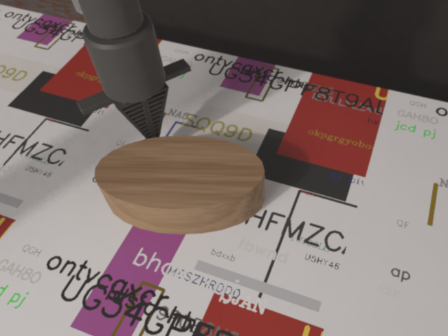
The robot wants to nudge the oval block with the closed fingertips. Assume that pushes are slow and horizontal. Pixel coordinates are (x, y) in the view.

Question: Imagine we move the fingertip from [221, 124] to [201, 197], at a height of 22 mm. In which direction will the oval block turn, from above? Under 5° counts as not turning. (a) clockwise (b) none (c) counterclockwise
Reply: a
